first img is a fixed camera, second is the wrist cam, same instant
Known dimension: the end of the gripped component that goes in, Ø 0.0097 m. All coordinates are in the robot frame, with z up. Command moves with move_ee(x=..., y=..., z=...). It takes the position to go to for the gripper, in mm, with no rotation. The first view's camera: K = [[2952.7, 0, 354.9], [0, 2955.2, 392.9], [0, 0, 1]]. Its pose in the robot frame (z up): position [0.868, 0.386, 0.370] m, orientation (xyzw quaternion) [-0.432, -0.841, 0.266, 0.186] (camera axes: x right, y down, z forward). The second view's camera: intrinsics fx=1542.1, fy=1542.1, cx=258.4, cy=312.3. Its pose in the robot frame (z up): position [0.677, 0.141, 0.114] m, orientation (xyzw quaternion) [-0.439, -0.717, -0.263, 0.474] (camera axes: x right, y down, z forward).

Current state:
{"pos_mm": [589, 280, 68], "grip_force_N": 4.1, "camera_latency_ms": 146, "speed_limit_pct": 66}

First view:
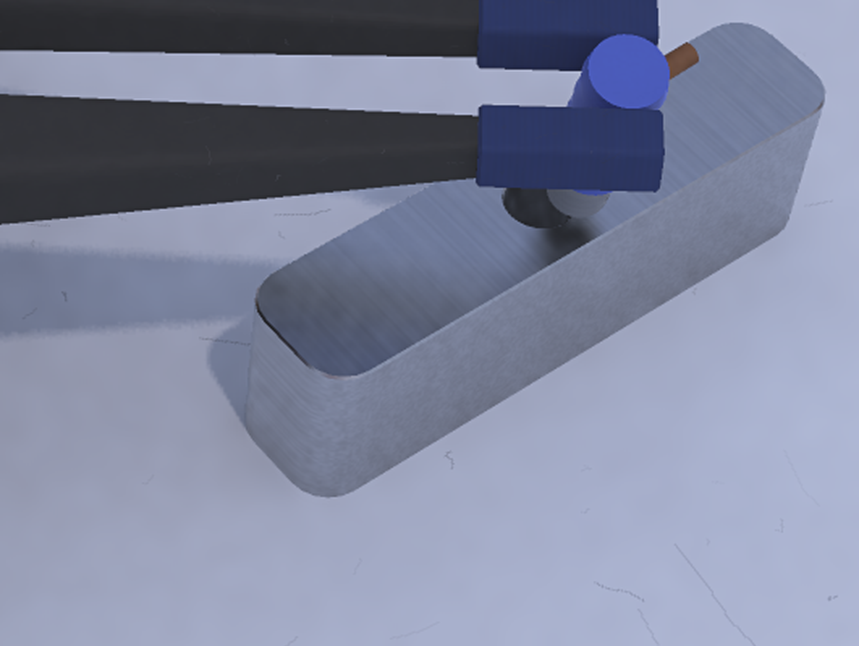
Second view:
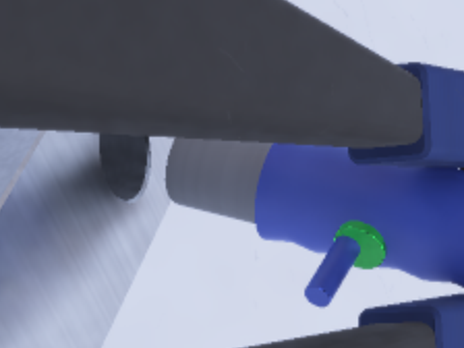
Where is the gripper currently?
[589, 280, 68]

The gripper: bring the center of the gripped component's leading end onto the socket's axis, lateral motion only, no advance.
move_ee(x=590, y=275, z=68)

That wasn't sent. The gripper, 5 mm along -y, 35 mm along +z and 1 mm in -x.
move_ee(x=588, y=275, z=103)
